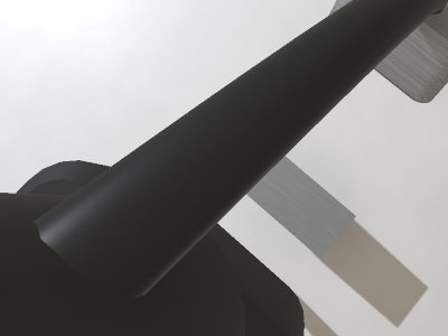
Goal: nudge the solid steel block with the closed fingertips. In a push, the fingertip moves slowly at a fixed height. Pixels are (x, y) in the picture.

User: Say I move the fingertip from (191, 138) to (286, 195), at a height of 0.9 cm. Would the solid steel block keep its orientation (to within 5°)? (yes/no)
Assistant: yes
